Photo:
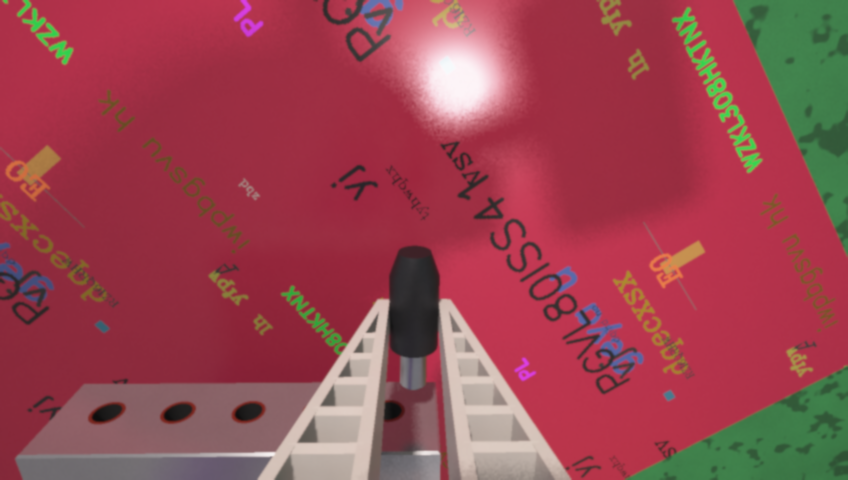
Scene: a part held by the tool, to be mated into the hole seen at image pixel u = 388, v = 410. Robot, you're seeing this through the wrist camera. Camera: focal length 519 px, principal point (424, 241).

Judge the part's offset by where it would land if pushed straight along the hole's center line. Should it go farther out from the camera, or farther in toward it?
Farther out from the camera, 4 mm.
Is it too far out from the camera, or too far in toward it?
Too far in toward the camera, 4 mm.
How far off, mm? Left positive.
-8 mm
